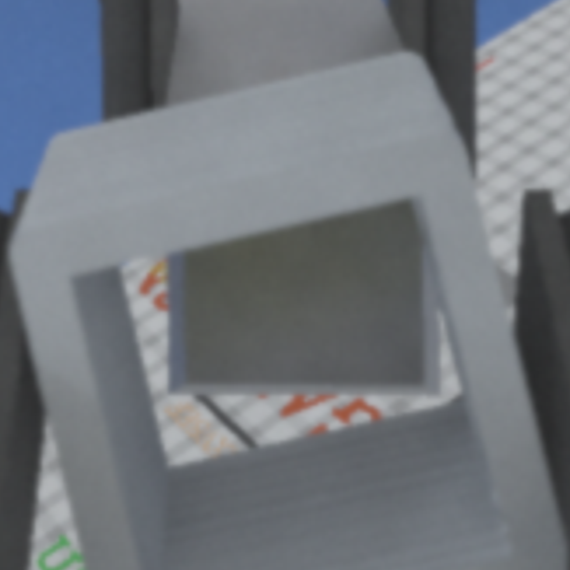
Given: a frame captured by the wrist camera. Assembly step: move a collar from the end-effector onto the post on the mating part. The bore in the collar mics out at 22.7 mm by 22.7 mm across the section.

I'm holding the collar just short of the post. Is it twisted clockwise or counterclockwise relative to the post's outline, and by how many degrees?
Counterclockwise, 13.0 degrees.
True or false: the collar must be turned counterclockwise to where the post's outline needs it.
False
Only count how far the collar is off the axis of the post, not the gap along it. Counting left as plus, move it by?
-2 mm
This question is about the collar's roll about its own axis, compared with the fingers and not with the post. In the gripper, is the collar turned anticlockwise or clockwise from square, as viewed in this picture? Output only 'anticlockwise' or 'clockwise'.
anticlockwise
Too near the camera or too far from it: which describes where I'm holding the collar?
Too far from it.
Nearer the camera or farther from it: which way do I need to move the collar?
Nearer the camera.
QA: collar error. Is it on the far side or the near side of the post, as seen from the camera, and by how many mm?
Far side, 1 mm
